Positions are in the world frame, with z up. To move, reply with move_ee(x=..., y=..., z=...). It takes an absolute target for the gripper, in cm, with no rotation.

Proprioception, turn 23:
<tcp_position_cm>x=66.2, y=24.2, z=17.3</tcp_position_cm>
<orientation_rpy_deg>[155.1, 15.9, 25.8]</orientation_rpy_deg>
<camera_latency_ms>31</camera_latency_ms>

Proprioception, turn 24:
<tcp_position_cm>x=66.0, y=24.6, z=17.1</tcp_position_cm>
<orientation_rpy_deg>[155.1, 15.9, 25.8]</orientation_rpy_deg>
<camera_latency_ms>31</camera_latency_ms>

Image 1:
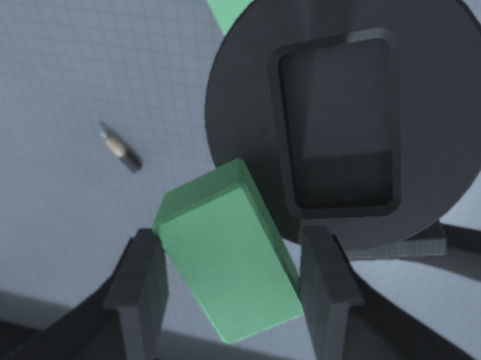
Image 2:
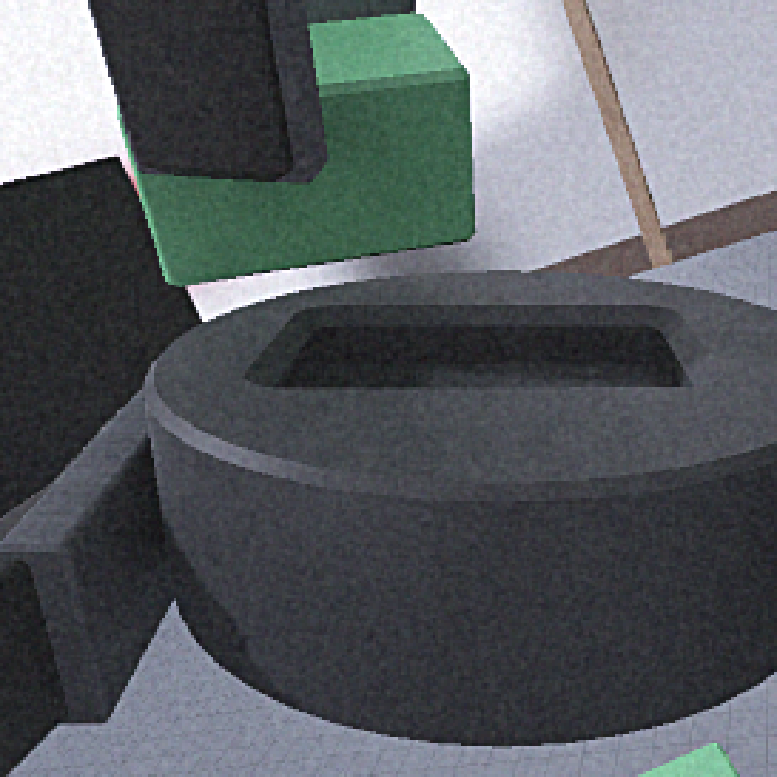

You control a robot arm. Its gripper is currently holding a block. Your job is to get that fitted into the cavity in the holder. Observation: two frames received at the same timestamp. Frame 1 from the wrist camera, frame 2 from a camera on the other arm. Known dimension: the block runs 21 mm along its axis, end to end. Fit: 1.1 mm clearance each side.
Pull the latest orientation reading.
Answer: [155.1, 15.9, 25.8]
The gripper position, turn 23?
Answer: x=66.2, y=24.2, z=17.3
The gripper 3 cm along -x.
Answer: move_ee(x=63.0, y=24.6, z=17.1)
